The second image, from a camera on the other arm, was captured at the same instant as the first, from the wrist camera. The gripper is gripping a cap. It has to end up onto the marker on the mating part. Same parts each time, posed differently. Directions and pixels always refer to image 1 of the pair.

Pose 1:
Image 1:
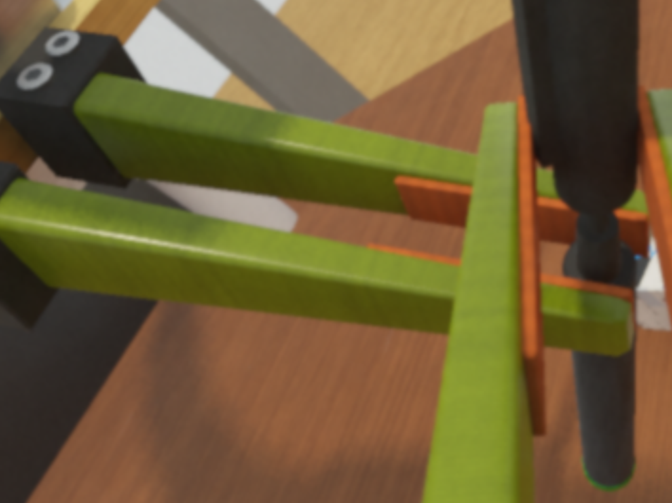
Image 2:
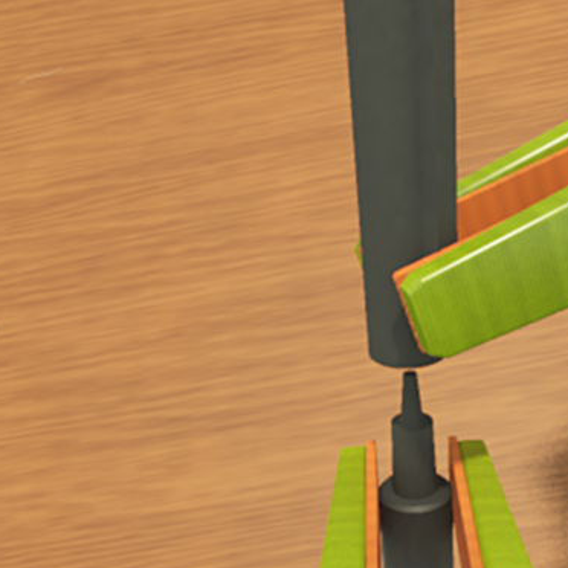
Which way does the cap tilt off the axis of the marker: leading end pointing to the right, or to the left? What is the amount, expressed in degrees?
0°
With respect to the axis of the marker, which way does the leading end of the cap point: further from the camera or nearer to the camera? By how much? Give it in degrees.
0°
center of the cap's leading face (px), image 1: [595, 180]
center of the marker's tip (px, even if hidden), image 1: [596, 193]

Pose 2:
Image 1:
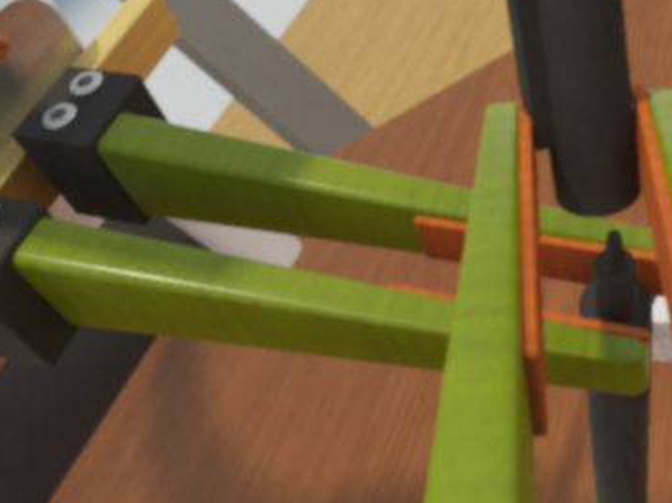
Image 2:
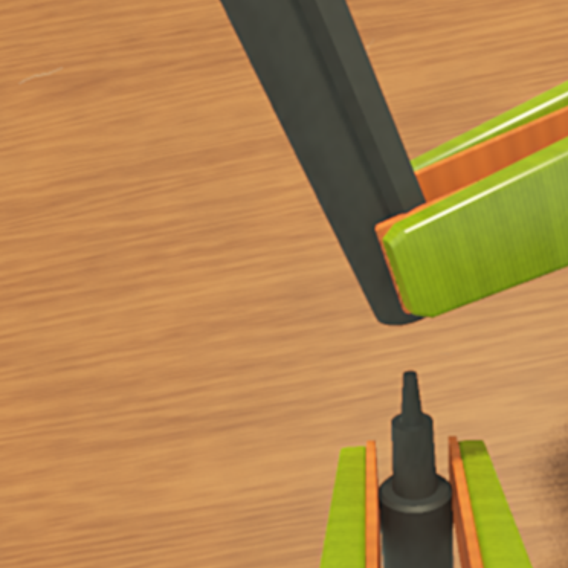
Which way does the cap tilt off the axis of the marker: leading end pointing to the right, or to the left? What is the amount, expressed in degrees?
4° right
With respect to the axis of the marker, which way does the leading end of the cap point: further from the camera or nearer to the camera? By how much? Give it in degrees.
21° nearer
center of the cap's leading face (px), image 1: [598, 193]
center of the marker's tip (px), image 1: [614, 236]

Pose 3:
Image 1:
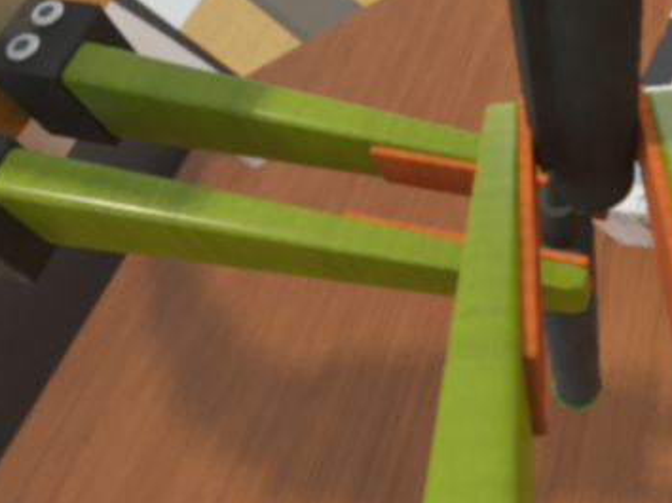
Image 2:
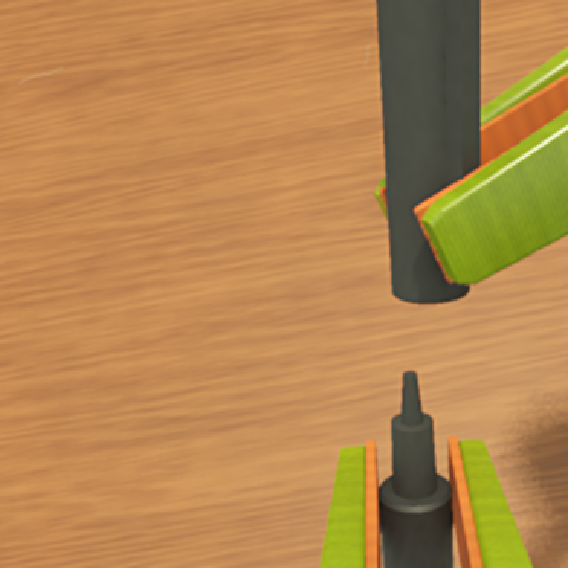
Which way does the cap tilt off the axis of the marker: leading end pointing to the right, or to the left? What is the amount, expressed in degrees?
0°
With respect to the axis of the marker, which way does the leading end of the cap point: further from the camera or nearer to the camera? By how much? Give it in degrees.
0°
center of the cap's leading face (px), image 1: [594, 175]
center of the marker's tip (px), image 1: [553, 174]

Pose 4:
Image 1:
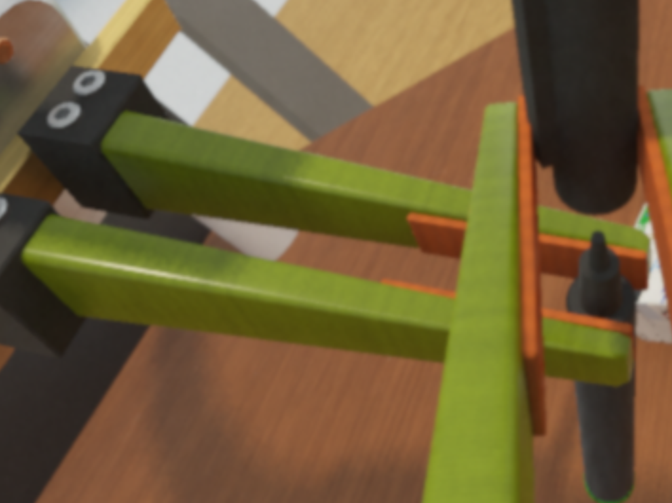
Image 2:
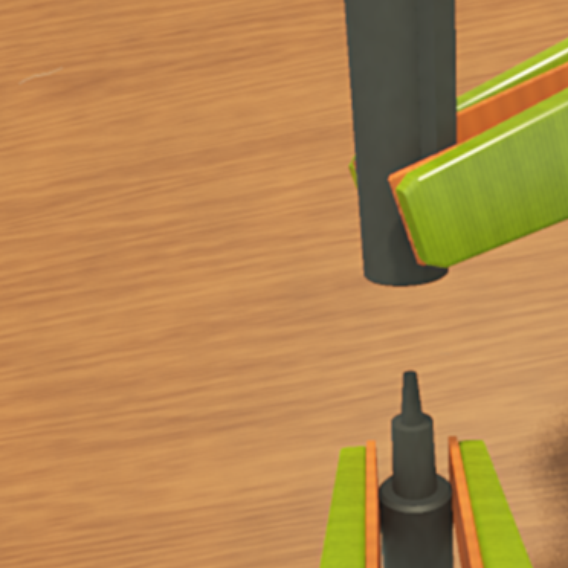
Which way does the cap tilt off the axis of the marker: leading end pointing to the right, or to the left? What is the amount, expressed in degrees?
0°
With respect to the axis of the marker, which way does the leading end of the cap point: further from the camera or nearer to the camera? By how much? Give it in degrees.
0°
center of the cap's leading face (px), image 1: [595, 180]
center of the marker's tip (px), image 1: [598, 236]
